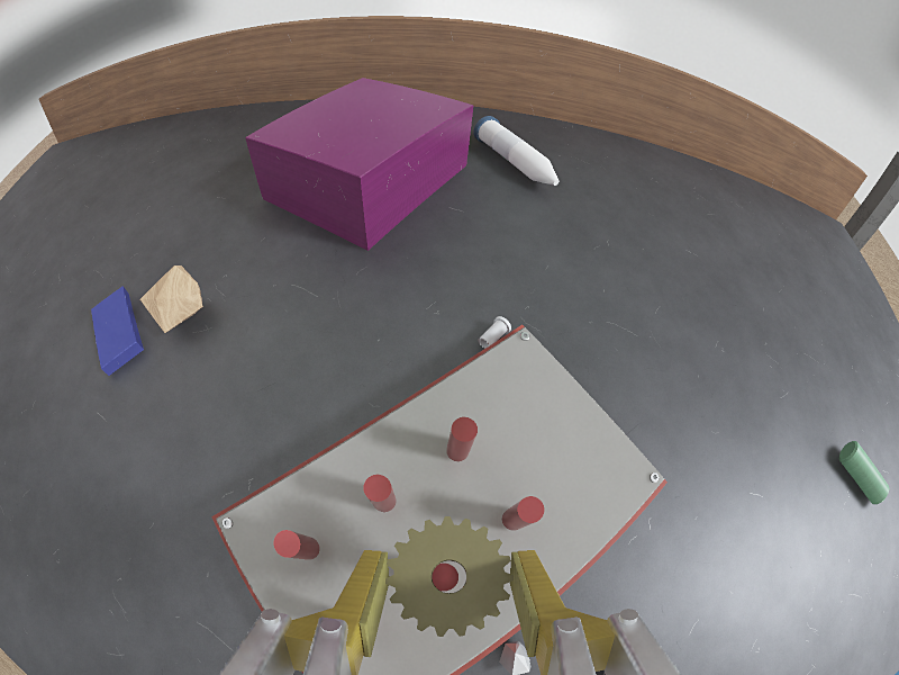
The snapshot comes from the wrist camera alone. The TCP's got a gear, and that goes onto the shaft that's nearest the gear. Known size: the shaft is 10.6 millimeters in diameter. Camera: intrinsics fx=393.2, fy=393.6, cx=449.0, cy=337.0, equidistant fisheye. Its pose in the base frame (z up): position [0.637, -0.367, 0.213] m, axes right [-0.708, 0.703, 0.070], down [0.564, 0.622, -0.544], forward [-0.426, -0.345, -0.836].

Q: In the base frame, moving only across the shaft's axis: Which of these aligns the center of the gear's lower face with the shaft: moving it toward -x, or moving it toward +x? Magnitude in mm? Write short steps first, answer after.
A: Move to the right ≈ -0.9 mm, along [-0.71, 0.70, 0.00]
Move toward the bottom of the picture ≈ 0.5 mm, along [0.70, 0.71, 0.00]
x: -0.9 × -0.71 + 0.5 × 0.7 = 1.0 mm
Answer: 1.0 mm +x
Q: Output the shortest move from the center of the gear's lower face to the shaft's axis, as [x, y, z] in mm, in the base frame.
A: [1.0, -0.3, 0.0]
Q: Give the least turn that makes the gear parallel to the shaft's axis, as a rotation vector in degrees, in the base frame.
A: [-5, -1, 0]
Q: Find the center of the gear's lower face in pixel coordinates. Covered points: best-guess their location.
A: [449, 577]
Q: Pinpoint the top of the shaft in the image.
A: [443, 577]
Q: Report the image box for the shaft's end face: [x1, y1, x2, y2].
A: [428, 563, 458, 591]
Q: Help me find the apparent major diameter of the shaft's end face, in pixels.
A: 30
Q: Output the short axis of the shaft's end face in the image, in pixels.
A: 28
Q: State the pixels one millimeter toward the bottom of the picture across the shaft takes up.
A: 2.7
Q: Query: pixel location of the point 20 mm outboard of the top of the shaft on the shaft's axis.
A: [447, 579]
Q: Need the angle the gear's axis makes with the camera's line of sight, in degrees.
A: 1
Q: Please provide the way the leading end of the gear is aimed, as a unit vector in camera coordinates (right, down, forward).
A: [0.00, 0.58, 0.81]
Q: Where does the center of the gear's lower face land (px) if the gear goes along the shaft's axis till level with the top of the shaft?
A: [446, 575]
